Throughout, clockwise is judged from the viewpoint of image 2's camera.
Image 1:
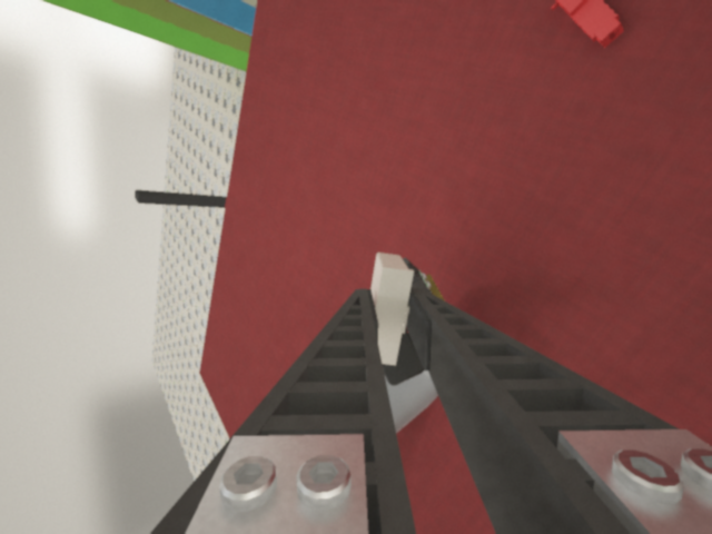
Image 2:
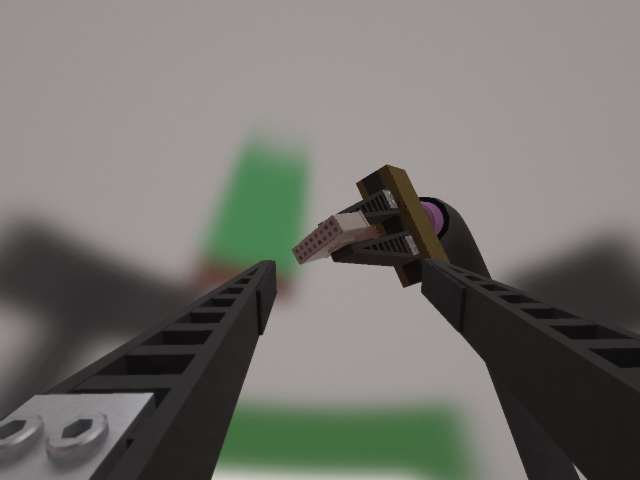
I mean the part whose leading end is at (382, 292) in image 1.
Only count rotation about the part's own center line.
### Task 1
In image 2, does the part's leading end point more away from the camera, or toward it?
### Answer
Toward
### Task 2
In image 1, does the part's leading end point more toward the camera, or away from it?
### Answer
Away
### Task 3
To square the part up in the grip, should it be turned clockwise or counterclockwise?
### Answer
Clockwise
